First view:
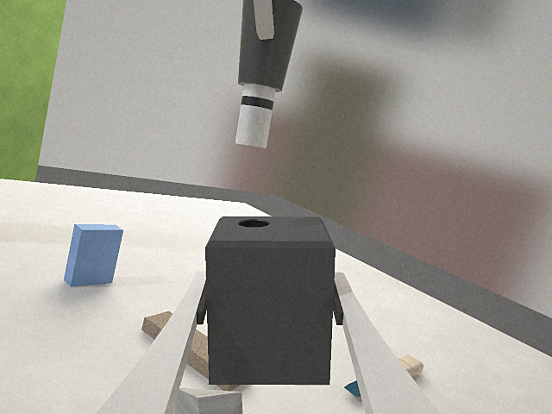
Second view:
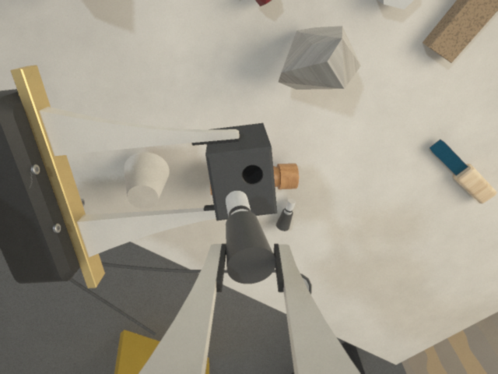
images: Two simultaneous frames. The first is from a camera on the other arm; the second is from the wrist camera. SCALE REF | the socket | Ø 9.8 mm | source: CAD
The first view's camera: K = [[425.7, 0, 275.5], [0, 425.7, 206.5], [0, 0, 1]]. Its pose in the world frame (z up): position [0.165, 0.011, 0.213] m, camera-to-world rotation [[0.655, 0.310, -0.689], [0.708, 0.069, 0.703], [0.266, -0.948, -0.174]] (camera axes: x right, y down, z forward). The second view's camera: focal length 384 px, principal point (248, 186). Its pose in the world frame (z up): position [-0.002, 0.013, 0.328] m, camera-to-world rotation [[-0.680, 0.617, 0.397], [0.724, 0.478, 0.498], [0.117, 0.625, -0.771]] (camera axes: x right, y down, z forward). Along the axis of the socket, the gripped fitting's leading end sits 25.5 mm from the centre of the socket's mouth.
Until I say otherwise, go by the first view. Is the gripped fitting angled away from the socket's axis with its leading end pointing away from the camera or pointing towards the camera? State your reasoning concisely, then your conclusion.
Leading end at (250, 145)
30 mm back along its center line: (267, 39)
If it were straight, that would be at (250, 36)
The difference has a component of 1.4 px away from the camera
At about 0.61 px/mm, that's 1.4 / 0.61 = 2.3 mm
Its rear end leans asin(2.3 / 30) = 4° that way, so its leading end points towards the camera
Answer: Towards

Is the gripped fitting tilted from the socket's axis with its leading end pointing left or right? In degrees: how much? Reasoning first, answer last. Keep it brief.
Leading end at (250, 145)
30 mm back along its center line: (267, 39)
If it were straight, that would be at (250, 36)
The difference has a component of 17.1 px right
At about 3.58 px/mm, that's 17.1 / 3.58 = 4.8 mm
Its rear end leans asin(4.8 / 30) = 9° that way, so its leading end points left
Answer: 9 degrees left

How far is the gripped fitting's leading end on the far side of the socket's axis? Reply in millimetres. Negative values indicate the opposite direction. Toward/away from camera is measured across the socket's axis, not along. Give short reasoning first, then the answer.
The first view: leading end at (250, 145), socket at (254, 223)
The second view: leading end at (236, 199), socket at (252, 174)
Let g be the gap along the axis, d the offset away from the first view's camera, and s the offset to the right in the first view
s ≈ -1.0 mm
In the first view it looks 22.5 mm out along the axis: 0.97 g + 0.25 d = 22.5
In the second view it looks -8.4 mm across the axis (right is positive): 1.0 d - 0.01 s = -8.4
Solving: g = 25.4 mm, d = -8.4 mm
Answer: -8.4
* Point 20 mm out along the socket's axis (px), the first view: (253, 161)
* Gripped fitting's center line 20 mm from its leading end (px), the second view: (243, 229)
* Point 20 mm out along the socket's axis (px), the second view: (255, 192)
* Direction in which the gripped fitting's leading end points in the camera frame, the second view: [-0.16, -0.54, 0.83]
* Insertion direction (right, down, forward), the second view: [-0.06, -0.41, 0.91]
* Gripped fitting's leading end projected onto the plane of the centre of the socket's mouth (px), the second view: (234, 175)
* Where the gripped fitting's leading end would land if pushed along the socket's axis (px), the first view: (250, 230)
